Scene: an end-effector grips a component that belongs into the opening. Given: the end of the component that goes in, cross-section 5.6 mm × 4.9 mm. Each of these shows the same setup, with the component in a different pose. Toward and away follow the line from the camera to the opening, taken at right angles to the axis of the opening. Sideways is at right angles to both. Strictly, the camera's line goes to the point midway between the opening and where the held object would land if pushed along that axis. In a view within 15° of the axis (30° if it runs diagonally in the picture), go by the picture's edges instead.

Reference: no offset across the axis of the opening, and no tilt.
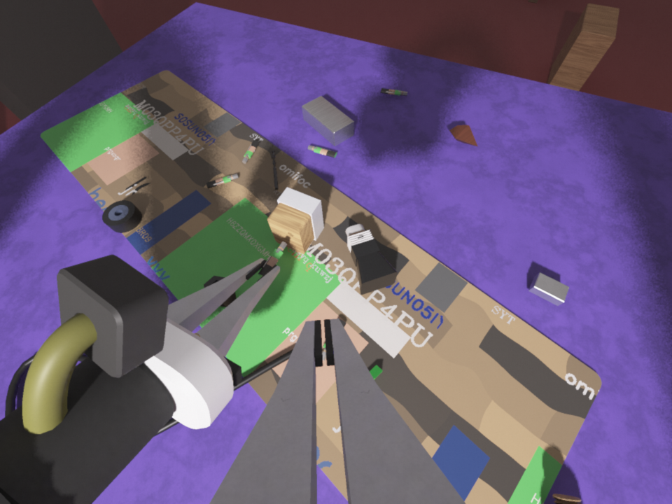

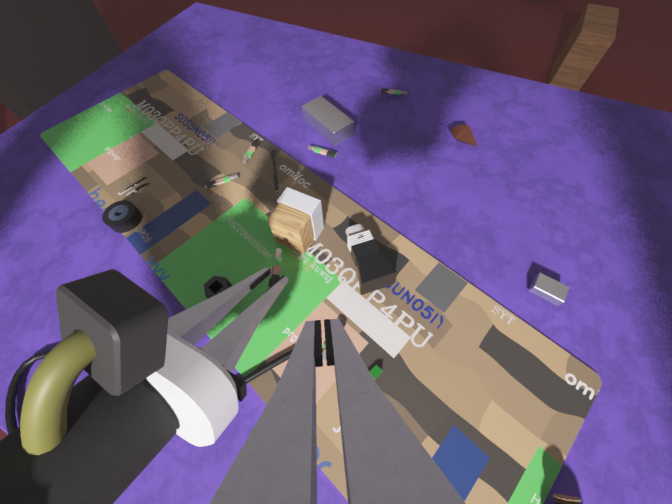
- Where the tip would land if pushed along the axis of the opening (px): (289, 234)
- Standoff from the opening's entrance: 18.3 mm

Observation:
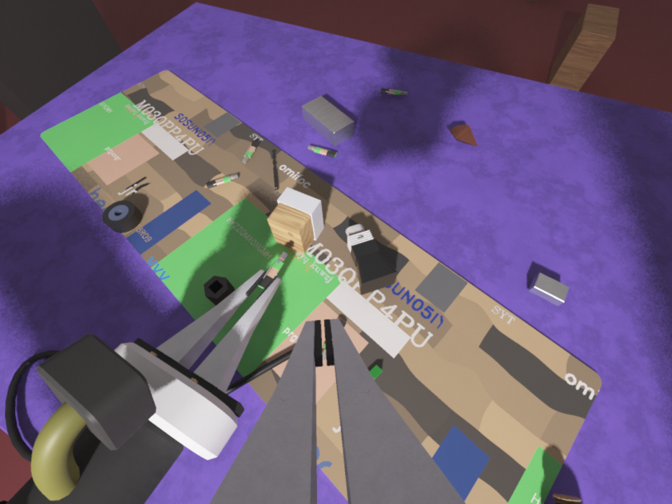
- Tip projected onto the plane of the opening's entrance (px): (296, 236)
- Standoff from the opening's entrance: 19.8 mm

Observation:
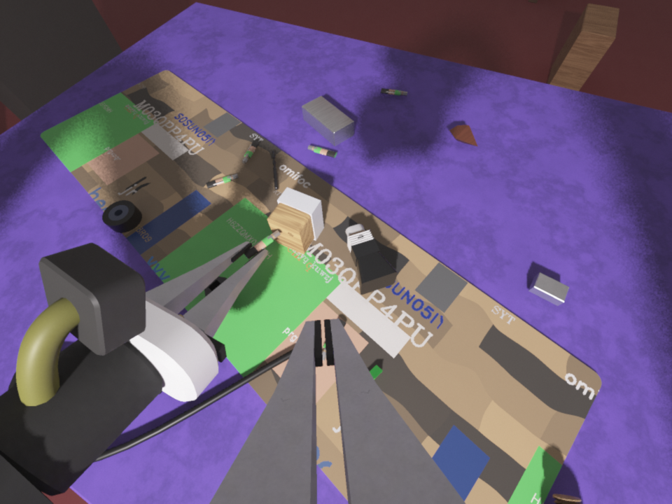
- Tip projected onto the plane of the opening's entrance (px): (280, 229)
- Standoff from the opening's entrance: 3.5 mm

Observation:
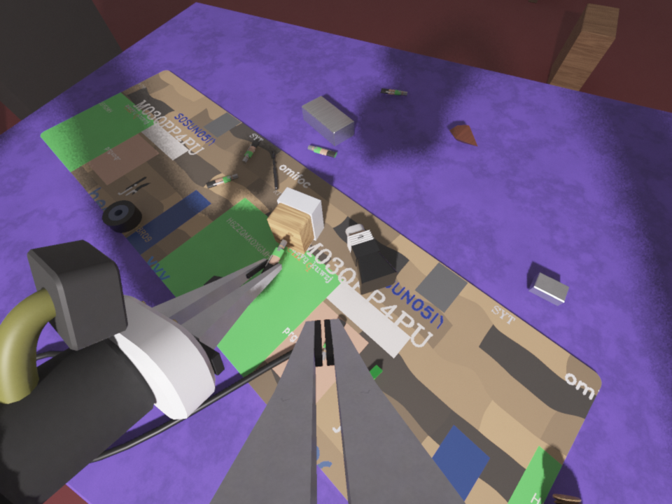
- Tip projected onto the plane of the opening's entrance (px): (290, 233)
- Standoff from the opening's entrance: 9.7 mm

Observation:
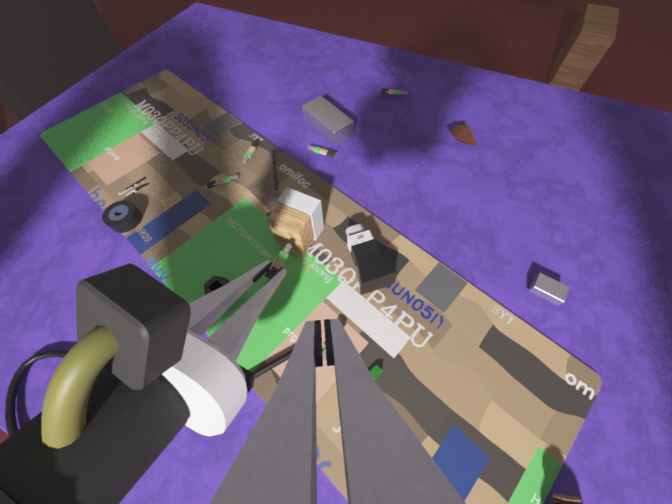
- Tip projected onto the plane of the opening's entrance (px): (295, 236)
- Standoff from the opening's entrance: 10.3 mm
